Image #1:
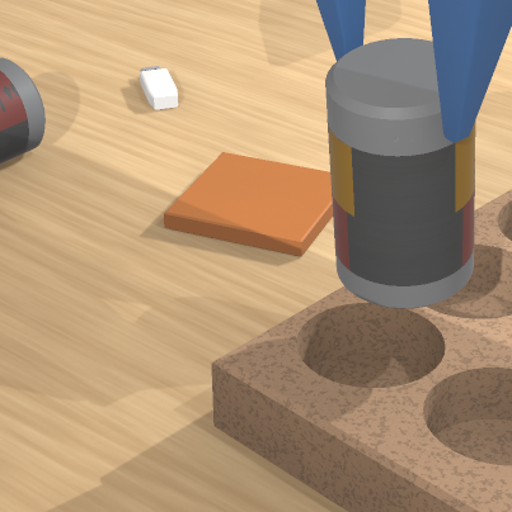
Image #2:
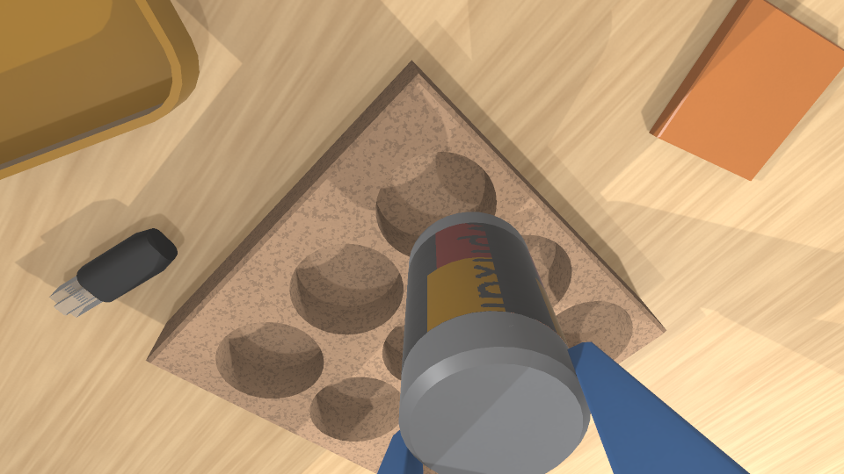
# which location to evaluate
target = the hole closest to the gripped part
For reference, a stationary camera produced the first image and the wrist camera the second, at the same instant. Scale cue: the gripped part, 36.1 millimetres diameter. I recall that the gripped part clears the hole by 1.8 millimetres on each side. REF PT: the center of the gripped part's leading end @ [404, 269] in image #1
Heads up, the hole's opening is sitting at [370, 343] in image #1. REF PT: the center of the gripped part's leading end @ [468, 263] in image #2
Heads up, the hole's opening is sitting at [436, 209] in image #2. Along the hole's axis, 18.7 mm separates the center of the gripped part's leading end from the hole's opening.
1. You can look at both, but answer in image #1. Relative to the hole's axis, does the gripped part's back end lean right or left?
left
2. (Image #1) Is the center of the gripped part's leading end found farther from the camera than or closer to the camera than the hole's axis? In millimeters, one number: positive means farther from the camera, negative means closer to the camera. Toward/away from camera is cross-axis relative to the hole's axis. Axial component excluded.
+8.1
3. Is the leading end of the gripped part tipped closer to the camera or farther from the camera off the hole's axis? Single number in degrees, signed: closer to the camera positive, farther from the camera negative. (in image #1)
-7
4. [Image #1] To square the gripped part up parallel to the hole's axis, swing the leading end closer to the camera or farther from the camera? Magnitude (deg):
7 degrees closer
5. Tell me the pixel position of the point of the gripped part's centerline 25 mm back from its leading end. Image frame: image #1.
[402, 193]
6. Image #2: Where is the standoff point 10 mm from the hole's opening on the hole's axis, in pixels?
[441, 224]
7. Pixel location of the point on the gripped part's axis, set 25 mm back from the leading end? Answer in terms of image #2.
[476, 312]
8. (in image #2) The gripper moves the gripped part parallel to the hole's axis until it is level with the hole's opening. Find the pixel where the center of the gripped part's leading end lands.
[457, 233]
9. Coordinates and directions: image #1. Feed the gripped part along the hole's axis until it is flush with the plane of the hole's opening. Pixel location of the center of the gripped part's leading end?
[402, 327]
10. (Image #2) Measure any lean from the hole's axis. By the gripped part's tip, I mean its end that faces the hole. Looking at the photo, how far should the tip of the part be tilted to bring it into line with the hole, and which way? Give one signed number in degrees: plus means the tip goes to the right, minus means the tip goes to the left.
-5°
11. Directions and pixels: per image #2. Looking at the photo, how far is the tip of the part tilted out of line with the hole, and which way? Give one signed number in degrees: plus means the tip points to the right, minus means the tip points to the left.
5°
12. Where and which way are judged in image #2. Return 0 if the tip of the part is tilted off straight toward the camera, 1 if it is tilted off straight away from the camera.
1
